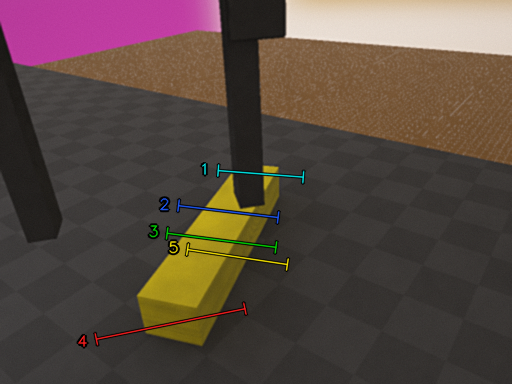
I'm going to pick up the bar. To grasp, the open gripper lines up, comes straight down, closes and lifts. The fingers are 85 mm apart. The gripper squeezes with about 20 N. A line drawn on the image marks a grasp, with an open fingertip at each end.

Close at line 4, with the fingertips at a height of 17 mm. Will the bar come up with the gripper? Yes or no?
No
